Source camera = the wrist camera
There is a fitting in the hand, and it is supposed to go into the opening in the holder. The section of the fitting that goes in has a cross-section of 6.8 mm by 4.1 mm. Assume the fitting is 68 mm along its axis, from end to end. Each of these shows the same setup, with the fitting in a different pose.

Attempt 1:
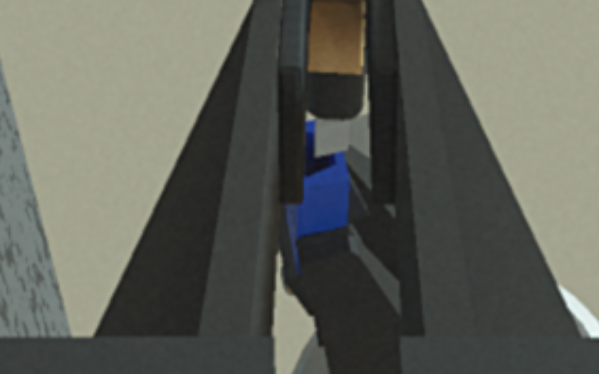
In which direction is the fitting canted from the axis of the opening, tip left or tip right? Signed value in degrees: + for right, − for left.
0.1

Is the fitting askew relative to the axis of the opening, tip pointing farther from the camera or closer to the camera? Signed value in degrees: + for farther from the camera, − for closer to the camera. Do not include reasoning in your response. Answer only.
3.1

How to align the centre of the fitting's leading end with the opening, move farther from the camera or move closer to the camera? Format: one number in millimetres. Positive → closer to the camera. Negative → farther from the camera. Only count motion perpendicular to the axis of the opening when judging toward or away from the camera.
-2.1
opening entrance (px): [316, 151]

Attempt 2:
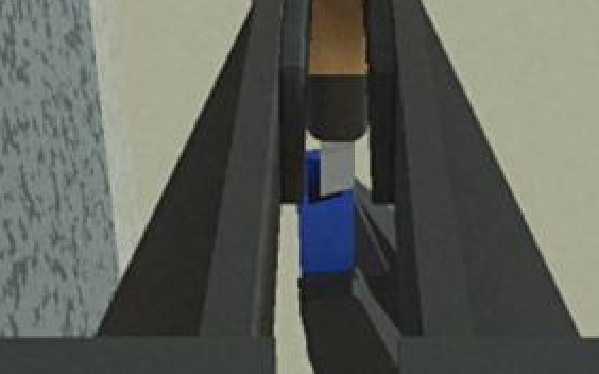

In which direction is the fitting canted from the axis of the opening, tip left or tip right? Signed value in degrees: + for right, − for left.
0.0

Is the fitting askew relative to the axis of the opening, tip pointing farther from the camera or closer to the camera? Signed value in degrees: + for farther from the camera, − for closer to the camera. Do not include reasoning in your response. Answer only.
0.0

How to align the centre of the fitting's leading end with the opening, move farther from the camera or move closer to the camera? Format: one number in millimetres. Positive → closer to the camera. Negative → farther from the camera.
-1.4
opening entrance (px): [324, 180]

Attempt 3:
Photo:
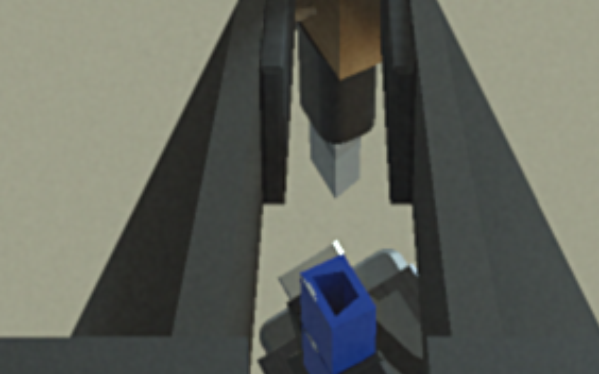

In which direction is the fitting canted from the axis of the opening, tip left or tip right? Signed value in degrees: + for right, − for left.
-0.2

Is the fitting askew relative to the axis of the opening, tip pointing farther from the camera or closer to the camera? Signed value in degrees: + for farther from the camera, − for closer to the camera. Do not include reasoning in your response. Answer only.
-0.1

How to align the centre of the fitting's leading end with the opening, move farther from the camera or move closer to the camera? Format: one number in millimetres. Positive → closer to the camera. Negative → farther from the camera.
0.1
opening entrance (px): [337, 290]

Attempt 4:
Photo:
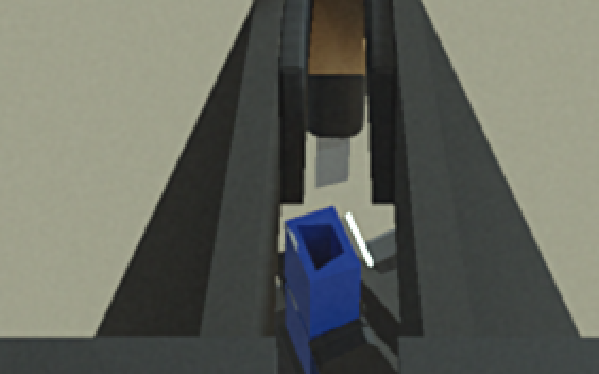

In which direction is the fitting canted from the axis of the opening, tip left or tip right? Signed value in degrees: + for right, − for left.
-0.2

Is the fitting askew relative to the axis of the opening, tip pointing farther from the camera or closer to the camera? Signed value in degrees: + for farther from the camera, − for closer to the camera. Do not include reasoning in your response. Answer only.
2.2

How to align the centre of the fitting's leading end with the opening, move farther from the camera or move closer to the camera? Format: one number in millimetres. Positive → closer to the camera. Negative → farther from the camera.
4.2
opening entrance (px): [322, 243]

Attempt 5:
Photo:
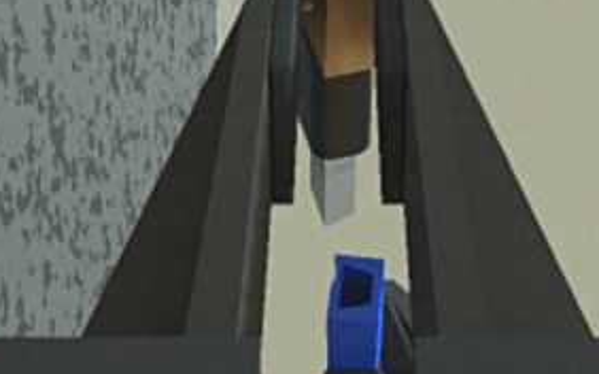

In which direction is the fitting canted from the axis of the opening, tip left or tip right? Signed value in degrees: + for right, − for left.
-0.5

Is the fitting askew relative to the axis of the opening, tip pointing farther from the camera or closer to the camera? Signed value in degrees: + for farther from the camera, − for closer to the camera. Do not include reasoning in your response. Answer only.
-8.1

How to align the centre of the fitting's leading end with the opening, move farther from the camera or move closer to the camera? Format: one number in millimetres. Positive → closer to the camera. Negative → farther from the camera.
-2.4
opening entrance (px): [356, 287]

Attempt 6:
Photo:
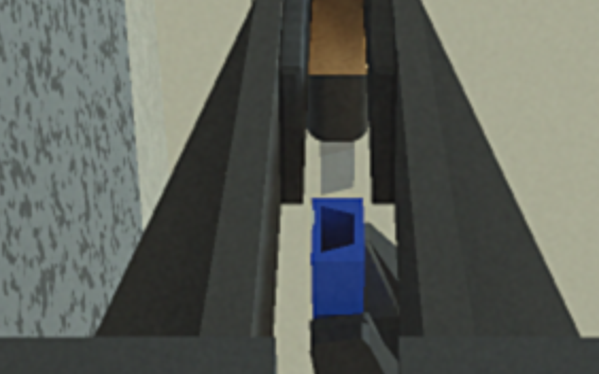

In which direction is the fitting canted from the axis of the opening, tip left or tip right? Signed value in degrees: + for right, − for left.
0.0

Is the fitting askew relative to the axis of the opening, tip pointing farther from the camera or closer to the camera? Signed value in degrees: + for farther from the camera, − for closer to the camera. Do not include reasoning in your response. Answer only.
0.0

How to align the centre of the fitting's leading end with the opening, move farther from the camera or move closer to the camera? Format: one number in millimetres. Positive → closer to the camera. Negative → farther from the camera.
0.0
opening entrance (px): [337, 229]

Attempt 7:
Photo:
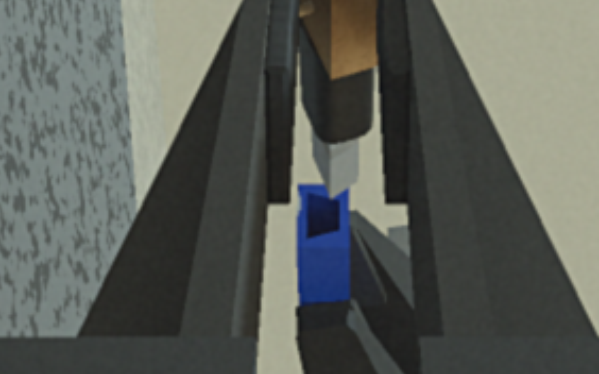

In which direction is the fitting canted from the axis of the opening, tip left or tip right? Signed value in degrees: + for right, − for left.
0.0

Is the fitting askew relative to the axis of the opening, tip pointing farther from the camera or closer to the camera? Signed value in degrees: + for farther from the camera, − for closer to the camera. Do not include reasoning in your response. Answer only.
0.0

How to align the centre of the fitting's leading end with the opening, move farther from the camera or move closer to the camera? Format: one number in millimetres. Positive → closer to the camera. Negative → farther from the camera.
-1.4
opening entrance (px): [323, 215]

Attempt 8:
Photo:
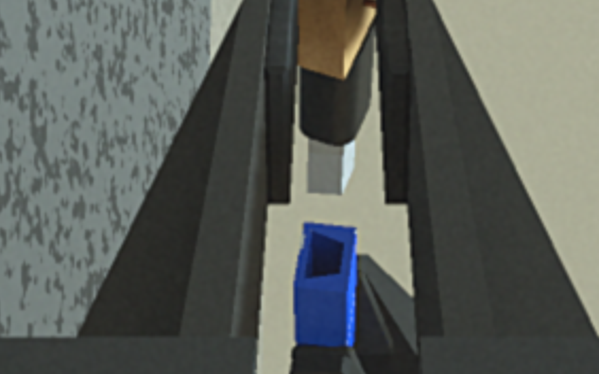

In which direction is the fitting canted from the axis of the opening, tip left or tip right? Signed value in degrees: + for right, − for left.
-1.3

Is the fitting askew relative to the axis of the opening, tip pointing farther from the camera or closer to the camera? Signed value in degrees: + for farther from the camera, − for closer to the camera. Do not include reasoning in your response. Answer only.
0.3

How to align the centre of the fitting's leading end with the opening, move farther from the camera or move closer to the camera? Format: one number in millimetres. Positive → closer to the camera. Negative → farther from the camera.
4.7
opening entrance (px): [325, 256]
